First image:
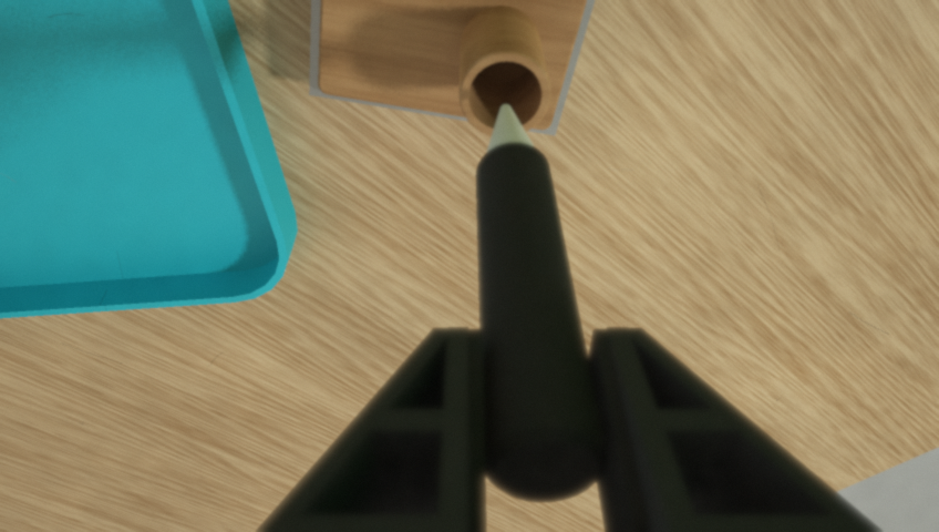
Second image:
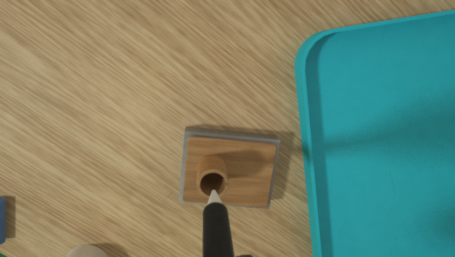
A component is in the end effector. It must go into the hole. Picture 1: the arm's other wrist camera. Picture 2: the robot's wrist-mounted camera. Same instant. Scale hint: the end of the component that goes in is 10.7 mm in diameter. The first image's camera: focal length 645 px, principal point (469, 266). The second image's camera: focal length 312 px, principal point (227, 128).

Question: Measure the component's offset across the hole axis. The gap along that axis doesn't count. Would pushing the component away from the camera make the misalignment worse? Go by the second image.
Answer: Yes
